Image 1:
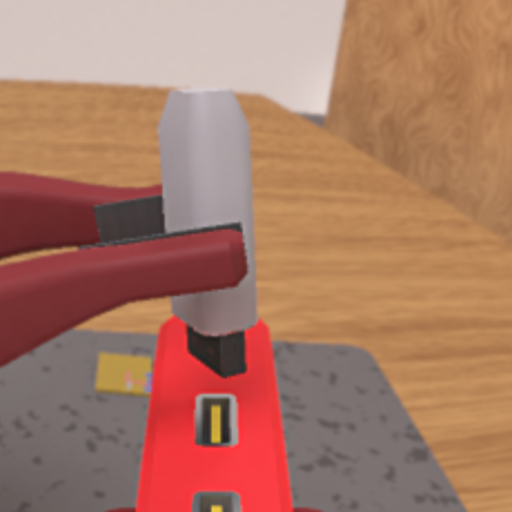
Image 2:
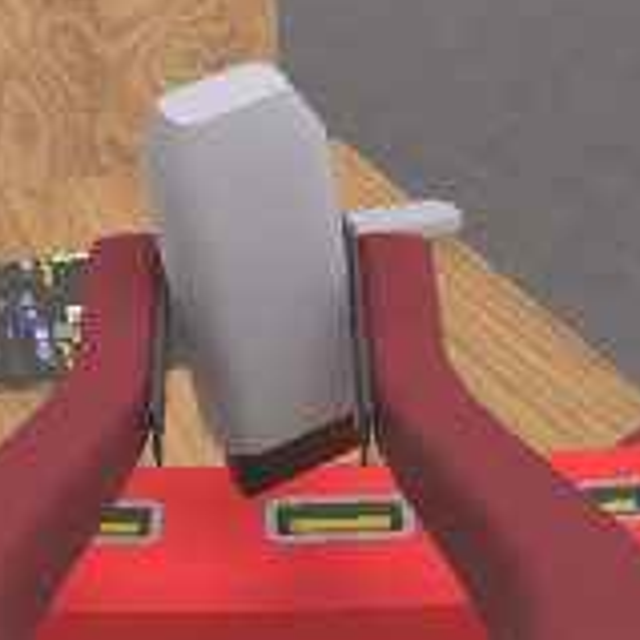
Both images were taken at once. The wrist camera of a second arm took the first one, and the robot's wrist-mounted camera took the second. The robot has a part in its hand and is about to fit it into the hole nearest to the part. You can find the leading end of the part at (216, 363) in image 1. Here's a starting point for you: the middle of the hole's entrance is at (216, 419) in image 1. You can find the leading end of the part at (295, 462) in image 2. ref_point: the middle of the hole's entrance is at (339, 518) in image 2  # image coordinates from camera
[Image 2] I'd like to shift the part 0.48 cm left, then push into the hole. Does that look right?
Not yet. That move goes the wrong way. Tilt the part's rear end 7 deg right and 3 deg farther from the camera, pivoting on its leading end. Twist it 27 deg clockwise, as seen from its rear end. Shift the part 0.48 cm right. Then guide it straight in.
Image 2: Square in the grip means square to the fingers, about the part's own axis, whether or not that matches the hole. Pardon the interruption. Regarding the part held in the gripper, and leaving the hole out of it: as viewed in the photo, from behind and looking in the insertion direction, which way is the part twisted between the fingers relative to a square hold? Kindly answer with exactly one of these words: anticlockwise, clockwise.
anticlockwise
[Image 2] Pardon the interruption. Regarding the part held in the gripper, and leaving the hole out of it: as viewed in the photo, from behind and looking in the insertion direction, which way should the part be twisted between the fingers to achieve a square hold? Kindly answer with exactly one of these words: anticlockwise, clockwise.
clockwise
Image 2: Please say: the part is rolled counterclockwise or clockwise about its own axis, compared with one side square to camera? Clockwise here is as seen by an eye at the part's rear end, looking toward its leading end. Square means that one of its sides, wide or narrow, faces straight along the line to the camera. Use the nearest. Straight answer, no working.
counterclockwise
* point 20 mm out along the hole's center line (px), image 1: (216, 316)
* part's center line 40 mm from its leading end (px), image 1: (202, 131)
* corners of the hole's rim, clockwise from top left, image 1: (202, 397), (229, 397), (231, 443), (200, 443)
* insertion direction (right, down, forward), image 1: [0.00, 0.90, 0.44]
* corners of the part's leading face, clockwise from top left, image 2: (227, 476), (340, 423), (362, 447), (247, 501)
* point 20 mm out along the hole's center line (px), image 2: (339, 378)
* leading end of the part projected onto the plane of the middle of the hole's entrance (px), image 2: (296, 519)
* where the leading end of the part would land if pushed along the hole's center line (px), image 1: (216, 404)
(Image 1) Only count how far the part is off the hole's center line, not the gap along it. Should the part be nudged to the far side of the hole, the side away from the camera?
No
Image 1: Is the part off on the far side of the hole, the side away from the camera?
Yes
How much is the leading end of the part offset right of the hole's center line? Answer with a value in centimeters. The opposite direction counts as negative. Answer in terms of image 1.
0.00
